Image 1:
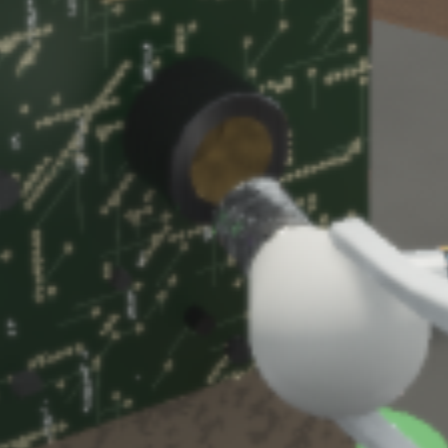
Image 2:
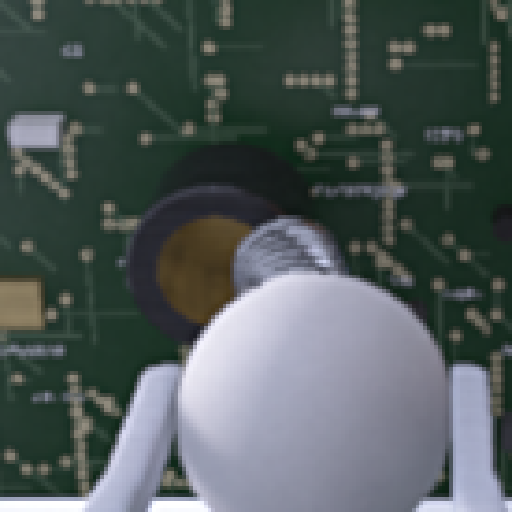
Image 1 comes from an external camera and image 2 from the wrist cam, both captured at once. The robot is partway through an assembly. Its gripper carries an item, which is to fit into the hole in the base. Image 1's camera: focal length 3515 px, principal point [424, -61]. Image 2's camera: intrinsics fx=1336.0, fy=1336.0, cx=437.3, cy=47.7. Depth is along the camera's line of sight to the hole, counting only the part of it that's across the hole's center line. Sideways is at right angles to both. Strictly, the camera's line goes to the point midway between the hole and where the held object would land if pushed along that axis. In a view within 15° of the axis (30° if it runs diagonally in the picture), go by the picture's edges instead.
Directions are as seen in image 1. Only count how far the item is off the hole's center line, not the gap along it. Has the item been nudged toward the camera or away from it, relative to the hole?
Away from it
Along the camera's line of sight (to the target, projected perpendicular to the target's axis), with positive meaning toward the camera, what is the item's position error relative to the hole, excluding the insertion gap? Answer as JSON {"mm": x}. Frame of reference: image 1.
{"mm": -8}
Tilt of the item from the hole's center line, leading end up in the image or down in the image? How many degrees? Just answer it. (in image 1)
Up, 10°
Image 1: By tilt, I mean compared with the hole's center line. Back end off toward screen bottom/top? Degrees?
Toward screen bottom, 10°
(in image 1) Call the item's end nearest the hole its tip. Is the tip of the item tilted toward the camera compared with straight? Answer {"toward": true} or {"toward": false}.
{"toward": true}
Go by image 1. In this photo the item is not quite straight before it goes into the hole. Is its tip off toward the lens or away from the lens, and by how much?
Toward the lens, 7°
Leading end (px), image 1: [246, 209]
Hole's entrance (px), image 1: [231, 160]
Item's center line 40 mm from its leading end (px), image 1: [367, 362]
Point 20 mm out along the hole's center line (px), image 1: [296, 212]
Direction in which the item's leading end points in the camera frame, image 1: [-0.51, -0.55, 0.66]
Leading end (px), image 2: [287, 264]
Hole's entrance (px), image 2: [217, 272]
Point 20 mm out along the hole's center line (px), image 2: [190, 355]
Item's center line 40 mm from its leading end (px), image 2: [326, 466]
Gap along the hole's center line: 1 mm
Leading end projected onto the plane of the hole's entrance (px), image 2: [288, 259]
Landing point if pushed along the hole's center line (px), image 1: [242, 205]
